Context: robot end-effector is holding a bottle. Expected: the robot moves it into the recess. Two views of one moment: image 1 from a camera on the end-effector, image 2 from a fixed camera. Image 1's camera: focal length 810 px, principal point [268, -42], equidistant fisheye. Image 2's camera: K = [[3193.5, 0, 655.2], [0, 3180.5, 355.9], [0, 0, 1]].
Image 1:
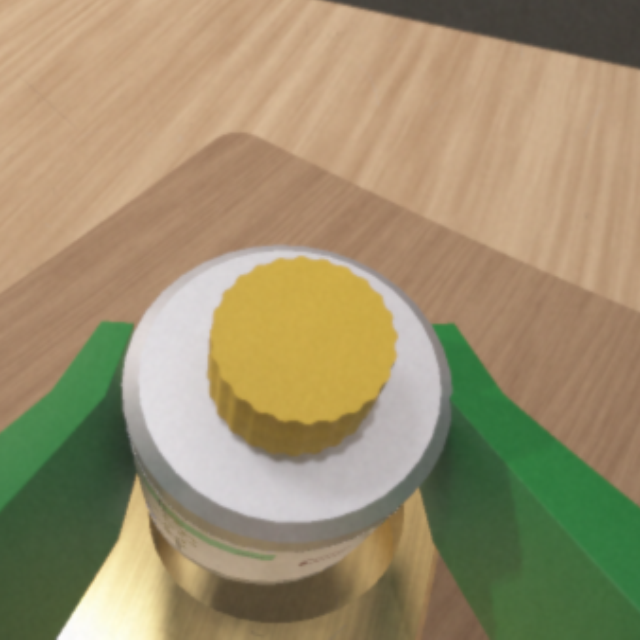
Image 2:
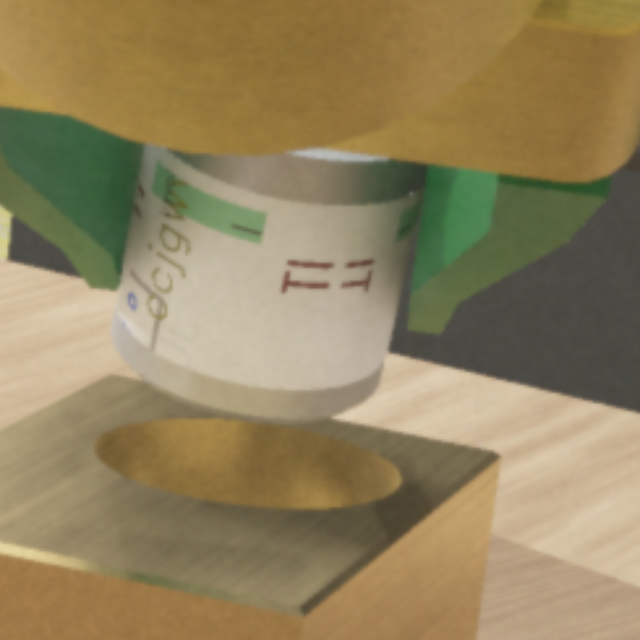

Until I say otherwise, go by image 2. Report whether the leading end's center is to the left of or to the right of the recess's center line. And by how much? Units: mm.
Left, 2.2 mm
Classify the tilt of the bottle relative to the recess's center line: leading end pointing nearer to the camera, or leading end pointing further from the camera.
Further
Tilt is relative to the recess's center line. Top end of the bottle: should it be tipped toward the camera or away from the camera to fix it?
away
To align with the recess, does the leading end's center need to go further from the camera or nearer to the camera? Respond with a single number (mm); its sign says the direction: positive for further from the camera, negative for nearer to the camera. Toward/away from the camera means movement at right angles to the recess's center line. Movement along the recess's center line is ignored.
-0.5
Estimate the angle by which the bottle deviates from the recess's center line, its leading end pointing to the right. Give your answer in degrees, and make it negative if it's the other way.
-4
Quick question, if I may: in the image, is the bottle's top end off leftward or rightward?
It is off 4° rightward.
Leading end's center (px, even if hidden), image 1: [262, 471]
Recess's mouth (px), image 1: [276, 508]
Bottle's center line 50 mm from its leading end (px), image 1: [298, 355]
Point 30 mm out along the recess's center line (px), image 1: [277, 426]
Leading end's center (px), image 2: [244, 363]
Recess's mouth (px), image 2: [248, 461]
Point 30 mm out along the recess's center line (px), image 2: [272, 259]
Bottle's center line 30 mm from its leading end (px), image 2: [283, 174]
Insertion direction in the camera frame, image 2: [-0.14, 0.96, 0.23]
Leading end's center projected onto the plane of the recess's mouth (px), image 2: [233, 459]
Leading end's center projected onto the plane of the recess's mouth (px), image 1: [263, 506]
